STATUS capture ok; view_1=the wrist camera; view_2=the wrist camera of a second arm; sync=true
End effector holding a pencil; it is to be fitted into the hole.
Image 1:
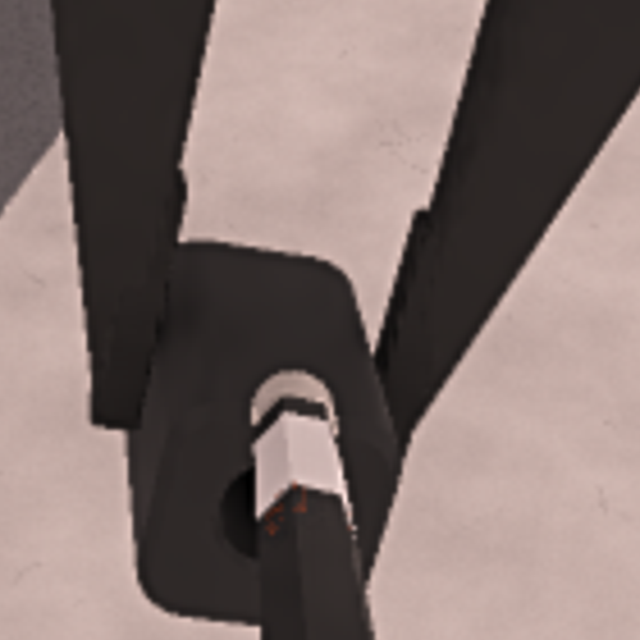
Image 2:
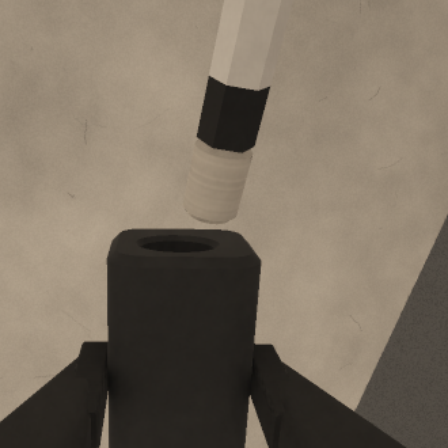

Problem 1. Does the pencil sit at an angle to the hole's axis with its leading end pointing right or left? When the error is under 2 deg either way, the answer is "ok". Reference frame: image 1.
ok
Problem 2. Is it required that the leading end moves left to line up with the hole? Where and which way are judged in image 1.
Yes
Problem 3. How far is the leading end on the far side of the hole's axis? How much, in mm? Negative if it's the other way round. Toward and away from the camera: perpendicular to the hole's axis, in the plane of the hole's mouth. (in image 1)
-19.2
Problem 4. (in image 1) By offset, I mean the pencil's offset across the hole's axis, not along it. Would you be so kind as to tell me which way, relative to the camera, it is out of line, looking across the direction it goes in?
Toward the camera
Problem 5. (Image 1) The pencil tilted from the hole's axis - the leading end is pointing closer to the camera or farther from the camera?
Farther
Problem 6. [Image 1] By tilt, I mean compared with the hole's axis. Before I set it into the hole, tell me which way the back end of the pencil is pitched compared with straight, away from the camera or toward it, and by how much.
Toward the camera by 18°
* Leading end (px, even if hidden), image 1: [292, 409]
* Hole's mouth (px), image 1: [280, 516]
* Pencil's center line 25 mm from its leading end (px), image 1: [298, 463]
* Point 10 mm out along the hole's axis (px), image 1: [289, 563]
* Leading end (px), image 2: [208, 214]
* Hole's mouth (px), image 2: [177, 243]
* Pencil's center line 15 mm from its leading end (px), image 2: [230, 120]
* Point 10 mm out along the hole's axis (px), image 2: [179, 191]
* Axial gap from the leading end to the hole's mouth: 8.7 mm
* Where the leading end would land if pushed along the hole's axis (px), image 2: [205, 266]
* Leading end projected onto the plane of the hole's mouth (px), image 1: [284, 372]
